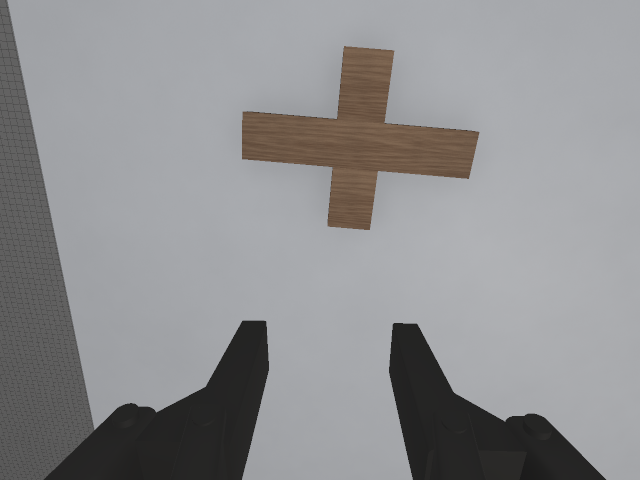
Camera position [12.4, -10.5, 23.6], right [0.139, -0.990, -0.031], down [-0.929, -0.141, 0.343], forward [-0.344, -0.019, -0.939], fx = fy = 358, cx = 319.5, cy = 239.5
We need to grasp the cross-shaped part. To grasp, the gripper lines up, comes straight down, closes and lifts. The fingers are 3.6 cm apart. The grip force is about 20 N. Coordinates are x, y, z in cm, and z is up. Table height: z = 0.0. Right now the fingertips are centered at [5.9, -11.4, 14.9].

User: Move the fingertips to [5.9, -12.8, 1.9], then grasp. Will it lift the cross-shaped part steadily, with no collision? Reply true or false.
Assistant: false
